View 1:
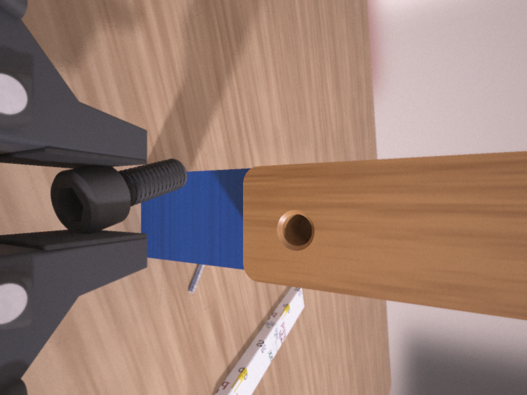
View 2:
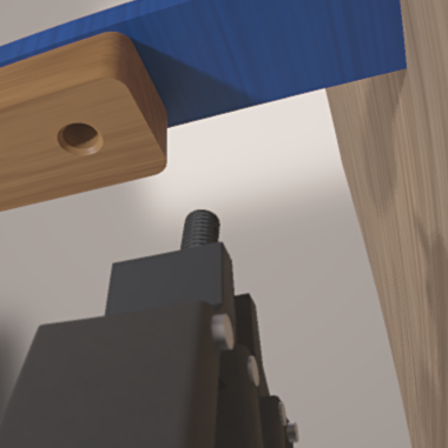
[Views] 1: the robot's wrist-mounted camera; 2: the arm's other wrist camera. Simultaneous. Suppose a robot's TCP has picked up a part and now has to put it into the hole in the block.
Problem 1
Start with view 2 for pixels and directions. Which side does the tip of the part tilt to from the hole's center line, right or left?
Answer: right
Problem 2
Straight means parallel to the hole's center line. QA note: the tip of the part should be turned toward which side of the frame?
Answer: Left
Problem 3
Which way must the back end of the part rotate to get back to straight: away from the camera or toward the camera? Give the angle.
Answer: Away from the camera, 13°
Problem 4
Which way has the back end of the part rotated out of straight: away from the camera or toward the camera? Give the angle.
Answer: Toward the camera, 13°
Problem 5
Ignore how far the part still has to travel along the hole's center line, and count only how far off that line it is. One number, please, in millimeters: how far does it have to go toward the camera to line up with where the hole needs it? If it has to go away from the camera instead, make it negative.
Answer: +3.7 mm
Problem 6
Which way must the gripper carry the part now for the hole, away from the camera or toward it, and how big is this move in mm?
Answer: Toward the camera, 3.7 mm.
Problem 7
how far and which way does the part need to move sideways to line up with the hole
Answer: 28.3 mm left
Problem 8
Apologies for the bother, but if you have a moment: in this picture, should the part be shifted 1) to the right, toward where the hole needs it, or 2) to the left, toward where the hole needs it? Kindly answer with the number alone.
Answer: 2
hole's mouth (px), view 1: (295,230)
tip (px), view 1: (175,173)
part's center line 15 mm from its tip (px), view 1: (128,187)
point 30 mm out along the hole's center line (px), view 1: (232,243)
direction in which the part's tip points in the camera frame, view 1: [0.44, -0.27, 0.86]
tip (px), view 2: (202,222)
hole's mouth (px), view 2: (80,139)
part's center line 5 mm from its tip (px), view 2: (200,237)
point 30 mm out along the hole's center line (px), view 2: (65,246)
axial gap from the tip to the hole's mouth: 19.6 mm
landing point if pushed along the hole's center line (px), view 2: (199,156)
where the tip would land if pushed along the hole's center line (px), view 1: (221,178)
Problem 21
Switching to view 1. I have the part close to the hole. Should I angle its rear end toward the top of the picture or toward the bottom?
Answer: Top
